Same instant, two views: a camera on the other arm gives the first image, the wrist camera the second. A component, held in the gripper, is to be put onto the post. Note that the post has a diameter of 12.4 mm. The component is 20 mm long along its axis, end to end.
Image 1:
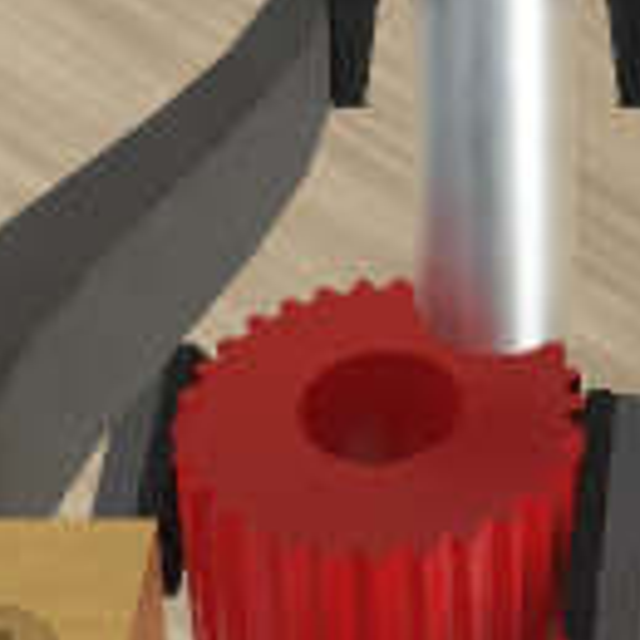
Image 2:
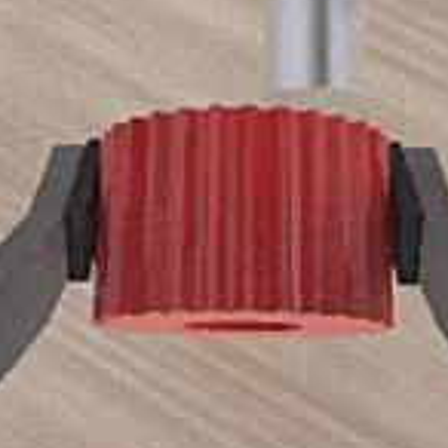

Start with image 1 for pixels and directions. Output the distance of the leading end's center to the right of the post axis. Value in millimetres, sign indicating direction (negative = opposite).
-9
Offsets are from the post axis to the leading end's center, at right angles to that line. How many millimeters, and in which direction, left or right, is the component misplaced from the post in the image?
9 mm, left
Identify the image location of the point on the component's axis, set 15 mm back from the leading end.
(388, 558)
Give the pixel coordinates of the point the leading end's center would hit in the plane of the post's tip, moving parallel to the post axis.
(378, 336)
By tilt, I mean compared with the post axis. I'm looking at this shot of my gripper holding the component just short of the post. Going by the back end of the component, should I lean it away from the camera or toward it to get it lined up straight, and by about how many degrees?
Away from the camera, 3.0°
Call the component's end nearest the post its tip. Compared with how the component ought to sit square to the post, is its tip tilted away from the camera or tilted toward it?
Away from the camera
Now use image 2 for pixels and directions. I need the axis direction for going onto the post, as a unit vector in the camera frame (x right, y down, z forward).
[0.04, -0.96, 0.28]
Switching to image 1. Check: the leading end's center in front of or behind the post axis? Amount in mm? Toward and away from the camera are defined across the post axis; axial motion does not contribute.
In front, 4 mm
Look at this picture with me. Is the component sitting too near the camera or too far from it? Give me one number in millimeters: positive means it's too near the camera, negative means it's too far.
+4 mm
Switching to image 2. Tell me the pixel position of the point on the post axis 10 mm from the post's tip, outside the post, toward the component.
(313, 184)
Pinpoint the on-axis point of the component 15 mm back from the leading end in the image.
(243, 279)
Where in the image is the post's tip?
(314, 100)
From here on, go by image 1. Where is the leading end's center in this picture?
(380, 405)
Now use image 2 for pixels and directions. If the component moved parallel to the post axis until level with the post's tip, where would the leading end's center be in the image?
(246, 86)
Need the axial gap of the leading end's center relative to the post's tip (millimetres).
7 mm
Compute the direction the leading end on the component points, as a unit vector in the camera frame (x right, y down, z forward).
[0.01, -0.95, 0.33]
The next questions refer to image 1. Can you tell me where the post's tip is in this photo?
(495, 299)
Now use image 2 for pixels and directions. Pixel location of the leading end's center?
(244, 143)
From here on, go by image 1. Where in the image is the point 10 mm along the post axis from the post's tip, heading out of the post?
(496, 399)
